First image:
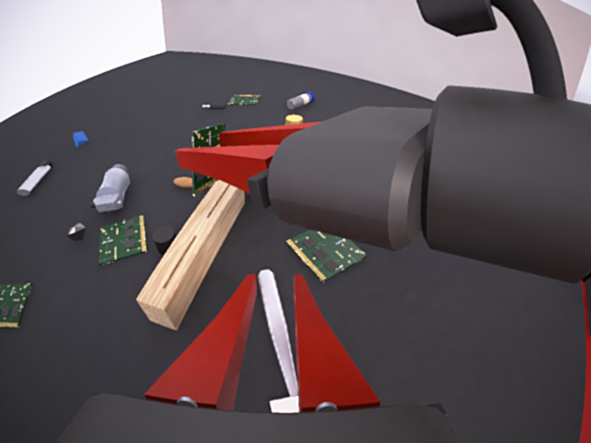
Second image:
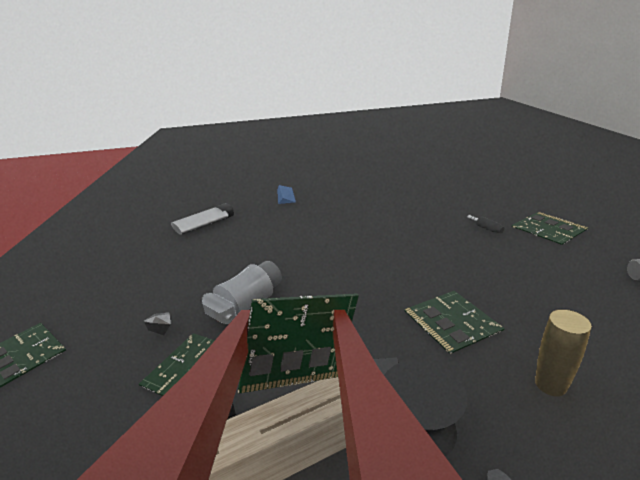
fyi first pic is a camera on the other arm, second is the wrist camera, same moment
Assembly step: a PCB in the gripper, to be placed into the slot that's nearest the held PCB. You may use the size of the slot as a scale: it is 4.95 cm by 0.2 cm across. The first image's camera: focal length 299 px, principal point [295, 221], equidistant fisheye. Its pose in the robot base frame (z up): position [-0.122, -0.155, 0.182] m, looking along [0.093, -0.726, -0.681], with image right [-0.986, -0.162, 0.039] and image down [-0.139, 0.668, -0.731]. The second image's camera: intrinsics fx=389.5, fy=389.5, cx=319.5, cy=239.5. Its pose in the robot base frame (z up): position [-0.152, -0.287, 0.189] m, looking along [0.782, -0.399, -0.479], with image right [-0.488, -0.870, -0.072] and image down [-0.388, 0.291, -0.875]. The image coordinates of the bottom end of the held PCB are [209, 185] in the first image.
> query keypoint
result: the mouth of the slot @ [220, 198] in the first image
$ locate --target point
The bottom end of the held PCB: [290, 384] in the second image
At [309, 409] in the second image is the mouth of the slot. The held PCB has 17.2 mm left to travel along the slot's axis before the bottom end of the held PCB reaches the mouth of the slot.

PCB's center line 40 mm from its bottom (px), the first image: [209, 135]
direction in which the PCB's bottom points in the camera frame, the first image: [-0.09, 0.90, 0.43]
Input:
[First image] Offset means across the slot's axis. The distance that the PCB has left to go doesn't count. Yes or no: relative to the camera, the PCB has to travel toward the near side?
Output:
No
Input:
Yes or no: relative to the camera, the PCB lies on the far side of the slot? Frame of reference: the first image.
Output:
No
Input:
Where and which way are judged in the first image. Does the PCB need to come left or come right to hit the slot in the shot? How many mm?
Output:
Right, 6.7 mm
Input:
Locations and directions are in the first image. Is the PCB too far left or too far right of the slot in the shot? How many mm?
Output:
Left, 6.7 mm
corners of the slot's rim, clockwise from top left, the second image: [260, 430], [353, 388], [355, 390], [261, 433]
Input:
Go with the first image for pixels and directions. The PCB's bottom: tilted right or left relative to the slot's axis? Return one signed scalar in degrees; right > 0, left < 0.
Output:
-8.0
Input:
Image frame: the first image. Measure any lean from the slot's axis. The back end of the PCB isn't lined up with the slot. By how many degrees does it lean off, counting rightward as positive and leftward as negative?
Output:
+8.0°
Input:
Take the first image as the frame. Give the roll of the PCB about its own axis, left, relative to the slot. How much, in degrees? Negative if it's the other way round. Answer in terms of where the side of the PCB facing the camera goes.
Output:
+1.0
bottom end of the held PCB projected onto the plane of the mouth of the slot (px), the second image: [294, 409]
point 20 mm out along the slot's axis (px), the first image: [217, 178]
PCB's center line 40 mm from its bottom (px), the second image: [306, 309]
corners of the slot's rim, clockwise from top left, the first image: [230, 181], [232, 182], [208, 218], [206, 217]
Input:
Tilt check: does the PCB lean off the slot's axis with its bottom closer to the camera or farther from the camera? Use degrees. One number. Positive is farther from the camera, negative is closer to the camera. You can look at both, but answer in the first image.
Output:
-15.5
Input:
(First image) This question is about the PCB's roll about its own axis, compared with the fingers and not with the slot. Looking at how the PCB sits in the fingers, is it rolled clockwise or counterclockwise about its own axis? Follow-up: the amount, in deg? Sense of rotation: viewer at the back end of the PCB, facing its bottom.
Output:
counterclockwise, 23.7°
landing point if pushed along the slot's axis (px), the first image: [212, 202]
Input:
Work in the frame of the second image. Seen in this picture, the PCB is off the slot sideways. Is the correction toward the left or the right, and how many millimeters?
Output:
Toward the right, 7.2 mm
